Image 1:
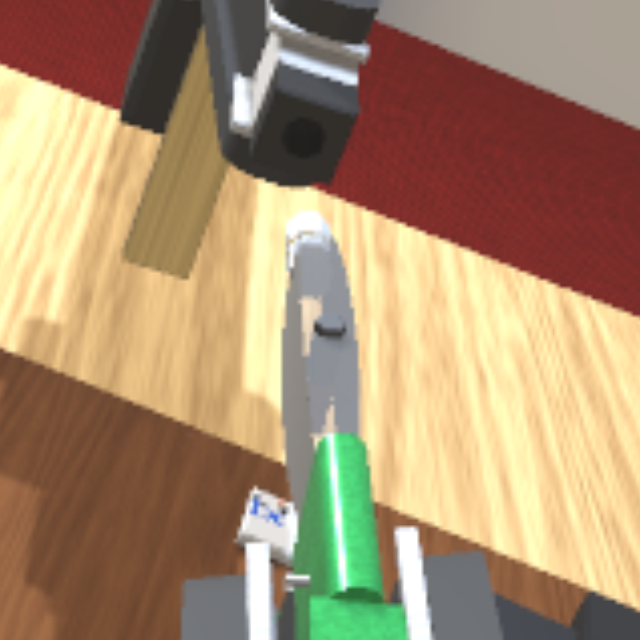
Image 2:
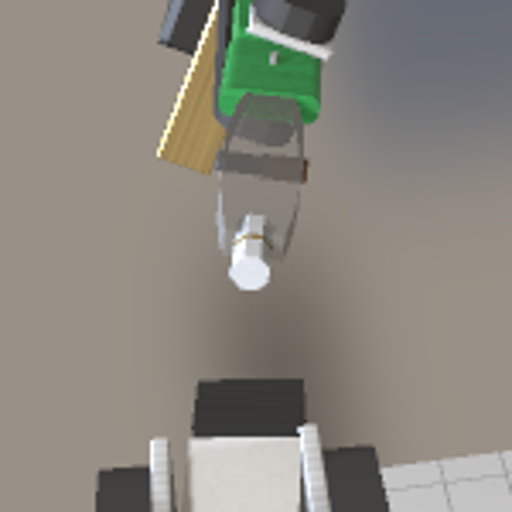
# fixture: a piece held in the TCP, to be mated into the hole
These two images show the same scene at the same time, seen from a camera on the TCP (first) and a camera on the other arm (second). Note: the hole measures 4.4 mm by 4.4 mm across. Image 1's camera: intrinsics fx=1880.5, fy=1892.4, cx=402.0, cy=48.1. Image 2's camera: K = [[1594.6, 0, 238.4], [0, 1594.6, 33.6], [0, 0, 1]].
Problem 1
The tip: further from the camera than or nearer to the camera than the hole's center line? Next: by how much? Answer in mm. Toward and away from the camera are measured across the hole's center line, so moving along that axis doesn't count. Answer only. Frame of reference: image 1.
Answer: 1 mm nearer

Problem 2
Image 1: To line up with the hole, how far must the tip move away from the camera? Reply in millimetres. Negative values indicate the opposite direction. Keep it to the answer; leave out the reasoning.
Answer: +1

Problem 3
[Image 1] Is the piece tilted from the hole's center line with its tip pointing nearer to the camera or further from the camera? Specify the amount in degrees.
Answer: 1° nearer

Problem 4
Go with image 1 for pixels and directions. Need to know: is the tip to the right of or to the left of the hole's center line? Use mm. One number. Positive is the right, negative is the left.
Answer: 0

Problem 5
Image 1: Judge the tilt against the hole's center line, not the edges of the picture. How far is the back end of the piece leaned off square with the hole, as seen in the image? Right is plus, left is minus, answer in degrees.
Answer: 3°
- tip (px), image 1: x=307, y=230
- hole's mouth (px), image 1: x=303, y=138
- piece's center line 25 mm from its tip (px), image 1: x=319, y=387
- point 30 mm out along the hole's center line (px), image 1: x=300, y=286
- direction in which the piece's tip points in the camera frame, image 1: [-0.09, -0.41, 0.91]
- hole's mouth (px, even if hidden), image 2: x=254, y=418
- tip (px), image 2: x=250, y=273
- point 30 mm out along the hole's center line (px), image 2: x=268, y=231
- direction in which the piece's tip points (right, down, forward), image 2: [-0.06, 0.37, -0.93]
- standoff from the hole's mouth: 22 mm
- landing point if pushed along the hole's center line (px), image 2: x=236, y=419
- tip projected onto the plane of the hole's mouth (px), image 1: x=308, y=125
